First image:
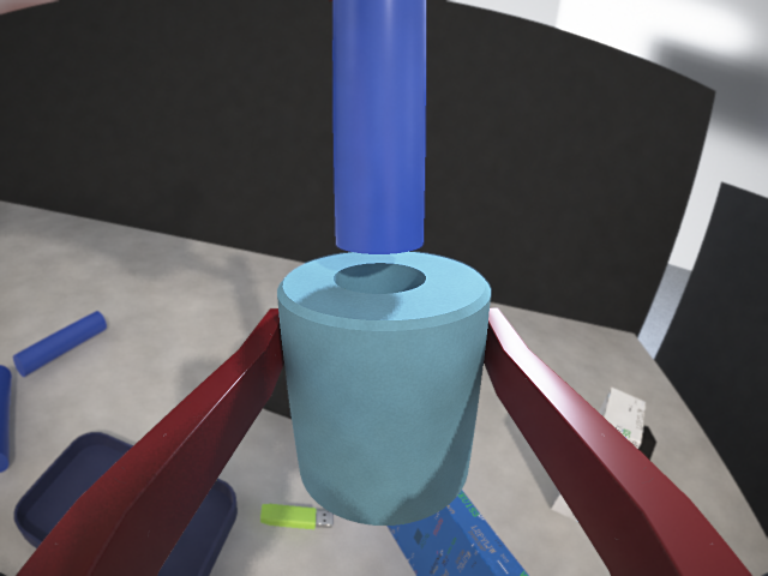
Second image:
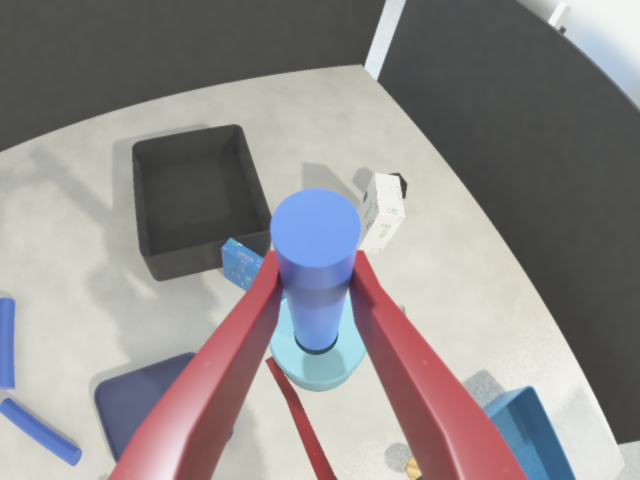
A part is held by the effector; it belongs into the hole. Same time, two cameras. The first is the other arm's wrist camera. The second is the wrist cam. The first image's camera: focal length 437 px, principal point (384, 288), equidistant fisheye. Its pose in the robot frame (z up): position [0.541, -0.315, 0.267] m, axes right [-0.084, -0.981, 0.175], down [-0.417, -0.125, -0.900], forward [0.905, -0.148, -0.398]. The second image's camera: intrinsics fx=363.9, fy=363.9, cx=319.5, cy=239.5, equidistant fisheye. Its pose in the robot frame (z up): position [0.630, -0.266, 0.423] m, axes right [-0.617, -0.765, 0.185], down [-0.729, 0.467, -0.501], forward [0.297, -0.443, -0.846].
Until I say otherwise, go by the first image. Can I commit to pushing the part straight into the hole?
Yes. It's lined up and straight, so push it straight in.
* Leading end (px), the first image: (379, 242)
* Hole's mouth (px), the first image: (379, 276)
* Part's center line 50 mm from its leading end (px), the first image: (379, 58)
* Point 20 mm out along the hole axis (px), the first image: (379, 207)
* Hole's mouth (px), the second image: (316, 333)
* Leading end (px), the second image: (316, 329)
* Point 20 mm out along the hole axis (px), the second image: (316, 324)
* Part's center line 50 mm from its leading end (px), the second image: (315, 301)
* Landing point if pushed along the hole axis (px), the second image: (316, 333)
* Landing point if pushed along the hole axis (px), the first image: (379, 276)
